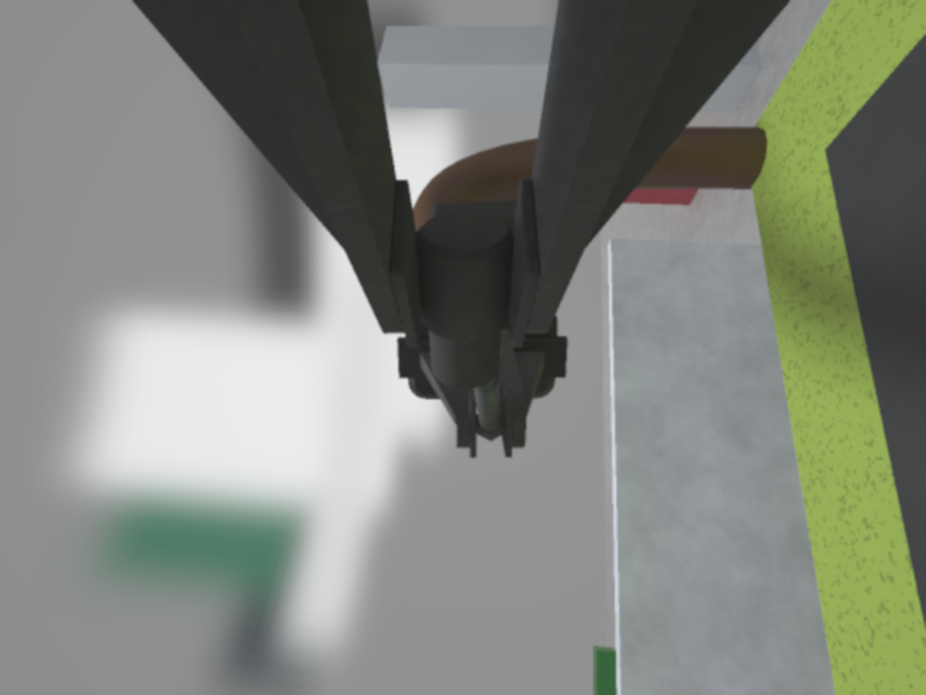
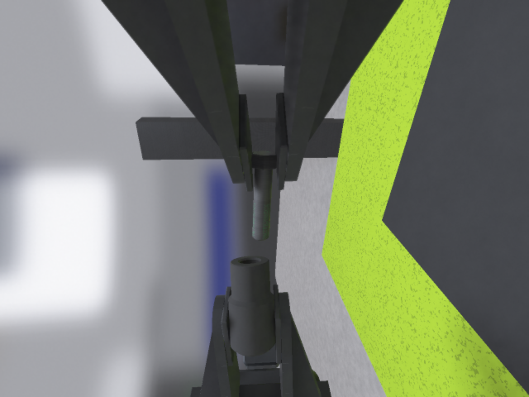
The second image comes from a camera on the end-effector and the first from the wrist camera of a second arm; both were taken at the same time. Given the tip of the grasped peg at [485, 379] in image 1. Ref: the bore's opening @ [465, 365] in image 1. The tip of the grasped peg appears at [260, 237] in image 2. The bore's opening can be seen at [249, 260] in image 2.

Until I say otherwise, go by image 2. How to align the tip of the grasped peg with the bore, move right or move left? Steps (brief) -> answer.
Tip at [260, 237], bore at [249, 260]
Gap along the axis ≈ 11.2 mm
Pushed straight in, it lands at [261, 263]
Its miss has a component of 12.1 px right
Scale that way ≈ 2.26 px/mm
Offset = 12.1 / 2.26 = 5.4 mm
=> Left
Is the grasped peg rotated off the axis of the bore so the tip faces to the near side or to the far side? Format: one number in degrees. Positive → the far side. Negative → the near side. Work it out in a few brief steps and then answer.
If it were straight, the grasped peg would be seen about 80° from end-on
It's seen about 62° from end-on
Its rear end leans 80 - 62 = 18° to the near side, so its tip points to the far side
=> 18
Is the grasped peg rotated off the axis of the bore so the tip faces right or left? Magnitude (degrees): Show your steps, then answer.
Tip at [260, 237]
30 mm back along its center line: [263, 169]
If it were straight, that would be at [257, 167]
The difference has a component of 5.0 px right
At about 2.44 px/mm, that's 5.0 / 2.44 = 2.0 mm
Its rear end leans asin(2.0 / 30) = 4° that way, so its tip points left
=> Left, 4°
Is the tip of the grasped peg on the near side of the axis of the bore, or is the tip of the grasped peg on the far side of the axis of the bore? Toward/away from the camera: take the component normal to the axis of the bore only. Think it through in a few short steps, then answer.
Image 2: tip at [260, 237], bore at [249, 260]
Image 1: tip at [485, 379], bore at [465, 365]
Let g be the gap along the axis, d the offset away from image 2's camera, and s the offset to the right in image 2
s ≈ 5.3 mm
In image 2 it looks 9.2 mm out along the axis: 0.97 g + 0.25 d - 0.01 s = 9.2
In image 1 it looks 4.2 mm out along the axis: 0.73 g + 0.68 d + 0.03 s = 4.2
Solving: g = 11.1 mm, d = -5.9 mm
=> Near side
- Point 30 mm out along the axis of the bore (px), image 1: [465, 438]
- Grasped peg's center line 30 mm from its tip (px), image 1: [489, 419]
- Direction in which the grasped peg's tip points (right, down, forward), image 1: [-0.08, -0.52, -0.85]
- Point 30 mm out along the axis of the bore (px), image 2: [246, 194]
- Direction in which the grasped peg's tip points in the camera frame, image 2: [-0.05, 0.94, 0.34]
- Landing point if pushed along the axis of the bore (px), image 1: [486, 350]
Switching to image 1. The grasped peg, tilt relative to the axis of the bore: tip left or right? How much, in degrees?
Left, 4°
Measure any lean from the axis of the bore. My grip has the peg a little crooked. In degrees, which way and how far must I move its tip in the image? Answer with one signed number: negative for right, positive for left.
-4°
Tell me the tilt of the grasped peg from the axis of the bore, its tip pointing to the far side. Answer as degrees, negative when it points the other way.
-18
